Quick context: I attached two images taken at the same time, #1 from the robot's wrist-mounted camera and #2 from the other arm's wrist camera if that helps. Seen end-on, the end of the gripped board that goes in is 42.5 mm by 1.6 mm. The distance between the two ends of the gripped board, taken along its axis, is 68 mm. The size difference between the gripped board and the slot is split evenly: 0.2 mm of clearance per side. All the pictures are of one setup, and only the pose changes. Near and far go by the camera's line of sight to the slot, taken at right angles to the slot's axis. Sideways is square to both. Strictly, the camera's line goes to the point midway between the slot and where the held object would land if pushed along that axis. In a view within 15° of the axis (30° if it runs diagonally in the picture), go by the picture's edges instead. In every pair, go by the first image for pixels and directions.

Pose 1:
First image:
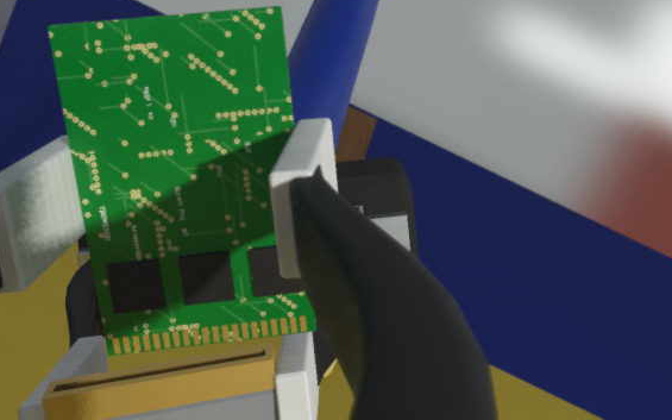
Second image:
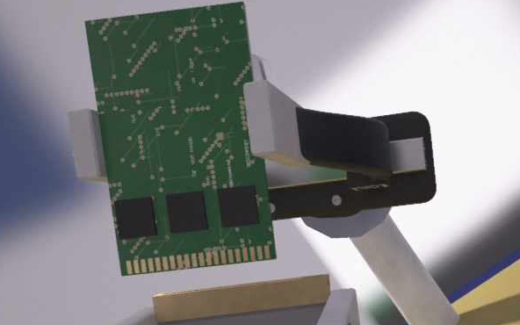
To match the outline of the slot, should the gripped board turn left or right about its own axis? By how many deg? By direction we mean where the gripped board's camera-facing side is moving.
Right, 4.5°
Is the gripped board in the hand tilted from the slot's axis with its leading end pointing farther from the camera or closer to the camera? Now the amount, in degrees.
0.0°
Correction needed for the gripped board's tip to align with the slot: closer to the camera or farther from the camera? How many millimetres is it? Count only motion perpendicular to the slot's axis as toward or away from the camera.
Farther, 4.5 mm
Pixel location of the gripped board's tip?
[214, 341]
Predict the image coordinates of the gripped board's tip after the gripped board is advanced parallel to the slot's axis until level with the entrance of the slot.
[217, 366]
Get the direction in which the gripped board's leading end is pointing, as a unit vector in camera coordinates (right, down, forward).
[0.08, 0.98, 0.20]
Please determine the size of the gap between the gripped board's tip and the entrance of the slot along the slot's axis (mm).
5.9 mm

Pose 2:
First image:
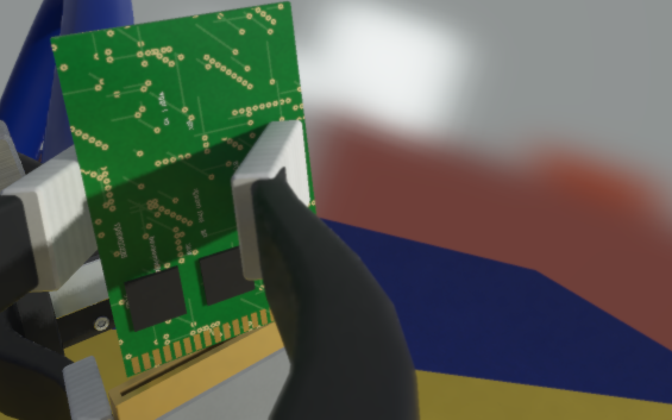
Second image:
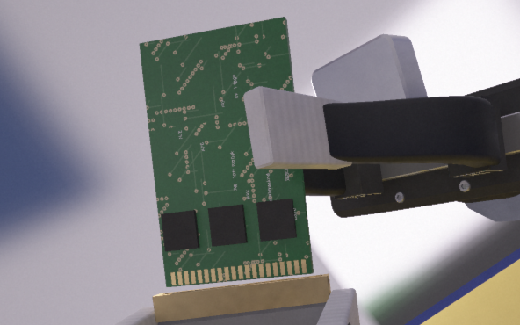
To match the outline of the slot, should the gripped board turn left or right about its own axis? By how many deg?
Right, 11.7°
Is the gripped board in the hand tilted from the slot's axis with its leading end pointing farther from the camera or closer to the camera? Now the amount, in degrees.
Farther, 2.4°
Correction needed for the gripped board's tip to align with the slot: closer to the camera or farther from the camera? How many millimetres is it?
Farther, 1.1 mm
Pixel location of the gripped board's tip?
[233, 335]
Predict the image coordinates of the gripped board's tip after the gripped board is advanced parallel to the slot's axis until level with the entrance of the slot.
[234, 340]
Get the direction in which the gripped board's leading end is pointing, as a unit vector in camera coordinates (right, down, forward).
[0.08, 0.96, 0.25]
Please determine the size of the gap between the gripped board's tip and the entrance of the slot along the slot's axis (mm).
1.1 mm
